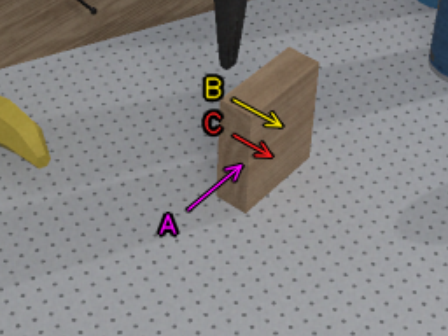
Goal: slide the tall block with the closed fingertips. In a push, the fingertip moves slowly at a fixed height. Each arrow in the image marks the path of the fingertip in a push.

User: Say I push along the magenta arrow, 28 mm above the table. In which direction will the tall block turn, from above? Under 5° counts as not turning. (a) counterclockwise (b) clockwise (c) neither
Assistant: c
